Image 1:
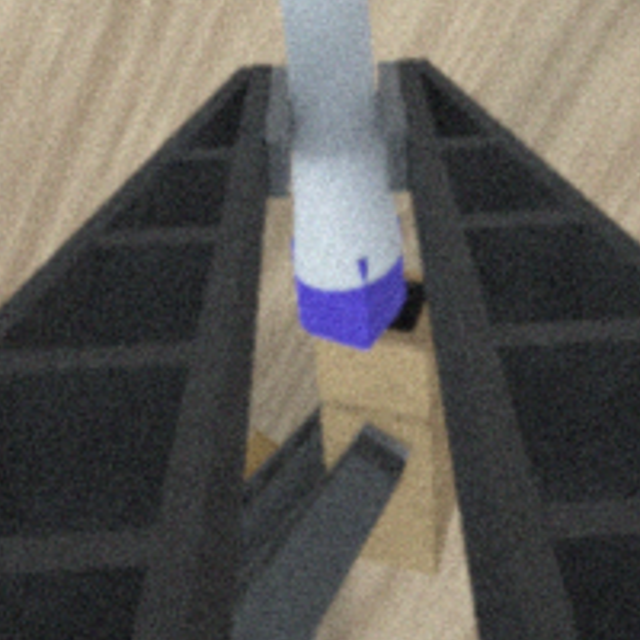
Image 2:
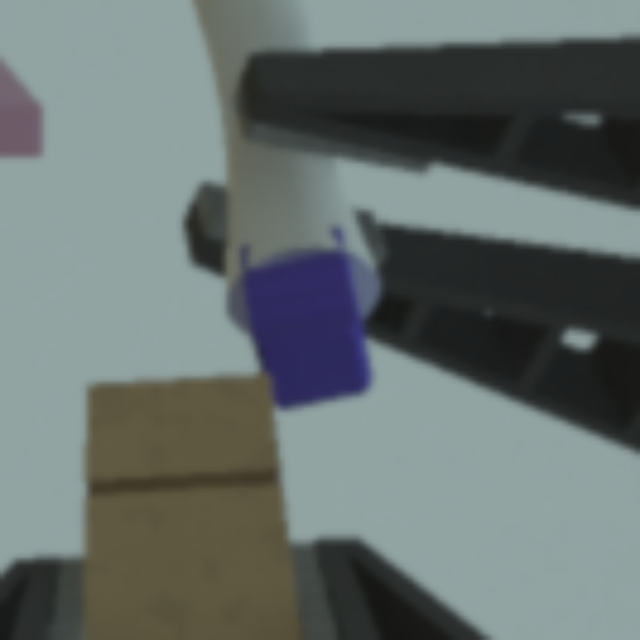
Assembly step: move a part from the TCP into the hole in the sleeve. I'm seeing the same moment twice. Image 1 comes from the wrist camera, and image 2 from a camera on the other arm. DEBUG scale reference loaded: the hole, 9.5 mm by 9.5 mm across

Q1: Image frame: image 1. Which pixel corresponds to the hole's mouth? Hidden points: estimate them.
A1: (386, 302)

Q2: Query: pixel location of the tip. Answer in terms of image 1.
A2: (354, 321)

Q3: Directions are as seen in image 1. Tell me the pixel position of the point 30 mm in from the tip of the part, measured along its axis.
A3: (332, 78)

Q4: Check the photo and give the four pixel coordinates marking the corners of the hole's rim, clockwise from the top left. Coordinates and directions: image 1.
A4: (360, 272), (432, 283), (413, 334), (336, 321)

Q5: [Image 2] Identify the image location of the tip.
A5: (315, 372)

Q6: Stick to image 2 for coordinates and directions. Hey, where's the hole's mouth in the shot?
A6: (181, 437)

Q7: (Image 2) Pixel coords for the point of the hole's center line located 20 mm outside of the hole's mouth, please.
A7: (171, 270)

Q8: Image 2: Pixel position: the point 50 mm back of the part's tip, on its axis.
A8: (256, 28)

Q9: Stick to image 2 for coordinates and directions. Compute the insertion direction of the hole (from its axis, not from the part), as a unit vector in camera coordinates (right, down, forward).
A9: [0.08, 0.67, -0.74]

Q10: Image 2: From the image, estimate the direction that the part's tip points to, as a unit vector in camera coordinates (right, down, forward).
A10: [0.10, 0.69, -0.72]

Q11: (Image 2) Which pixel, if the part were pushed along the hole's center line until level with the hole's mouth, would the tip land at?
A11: (324, 427)

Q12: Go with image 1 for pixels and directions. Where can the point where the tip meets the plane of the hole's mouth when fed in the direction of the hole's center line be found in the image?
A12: (357, 365)

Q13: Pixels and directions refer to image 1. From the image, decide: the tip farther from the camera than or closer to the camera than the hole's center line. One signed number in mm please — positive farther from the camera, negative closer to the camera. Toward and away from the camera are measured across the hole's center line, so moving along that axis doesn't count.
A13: -10

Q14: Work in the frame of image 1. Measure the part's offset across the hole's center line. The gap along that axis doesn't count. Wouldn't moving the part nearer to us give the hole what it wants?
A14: No

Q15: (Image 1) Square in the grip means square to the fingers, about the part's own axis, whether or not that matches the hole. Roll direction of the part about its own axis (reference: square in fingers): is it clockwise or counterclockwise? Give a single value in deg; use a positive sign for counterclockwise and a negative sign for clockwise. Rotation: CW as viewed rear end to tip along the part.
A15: -30.8

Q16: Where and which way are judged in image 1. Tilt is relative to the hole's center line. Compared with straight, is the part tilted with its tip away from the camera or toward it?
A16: It's tilted with its tip toward the camera.

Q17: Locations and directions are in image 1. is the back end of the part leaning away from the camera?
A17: yes

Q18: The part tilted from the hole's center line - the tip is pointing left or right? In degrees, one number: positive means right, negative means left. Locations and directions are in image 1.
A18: +1.1

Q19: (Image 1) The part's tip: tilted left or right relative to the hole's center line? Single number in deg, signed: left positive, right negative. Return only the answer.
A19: -1.1

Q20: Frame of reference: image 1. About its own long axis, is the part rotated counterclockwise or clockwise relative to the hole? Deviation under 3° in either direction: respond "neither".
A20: Clockwise

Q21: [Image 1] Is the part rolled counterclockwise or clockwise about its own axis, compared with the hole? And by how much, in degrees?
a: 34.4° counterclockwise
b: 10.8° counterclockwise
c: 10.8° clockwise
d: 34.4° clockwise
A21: c
